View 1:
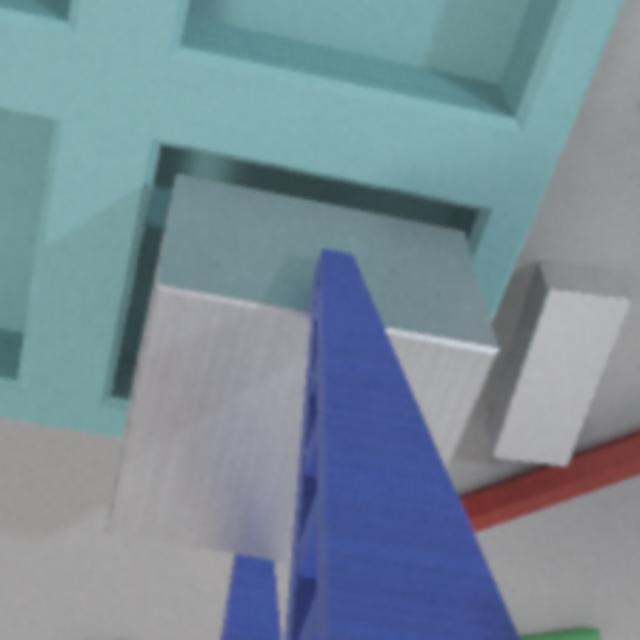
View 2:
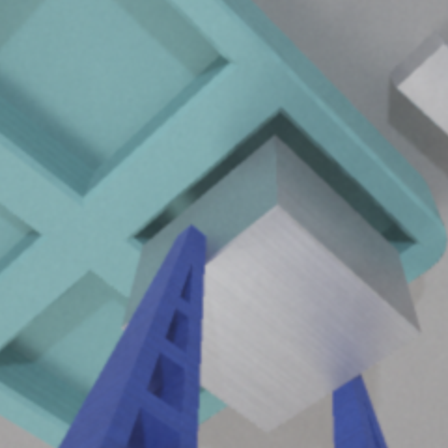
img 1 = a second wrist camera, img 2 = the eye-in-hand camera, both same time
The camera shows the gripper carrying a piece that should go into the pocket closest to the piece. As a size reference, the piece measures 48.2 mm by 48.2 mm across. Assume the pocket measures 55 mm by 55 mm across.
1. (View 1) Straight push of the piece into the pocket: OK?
Yes. It's lined up and straight, so slide it straight in.
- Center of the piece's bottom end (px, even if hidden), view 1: [288, 318]
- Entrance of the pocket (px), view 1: [285, 313]
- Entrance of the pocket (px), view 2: [275, 243]
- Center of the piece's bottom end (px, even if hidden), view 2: [270, 247]
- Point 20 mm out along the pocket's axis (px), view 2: [276, 291]
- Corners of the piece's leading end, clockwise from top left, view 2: [145, 245], [275, 136], [395, 250], [267, 340]
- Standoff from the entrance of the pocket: 4 mm
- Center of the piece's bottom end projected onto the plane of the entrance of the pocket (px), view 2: [270, 239]
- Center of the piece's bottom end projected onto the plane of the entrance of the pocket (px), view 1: [288, 305]

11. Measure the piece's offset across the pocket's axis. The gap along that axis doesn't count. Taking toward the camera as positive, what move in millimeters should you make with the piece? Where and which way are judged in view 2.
-1 mm
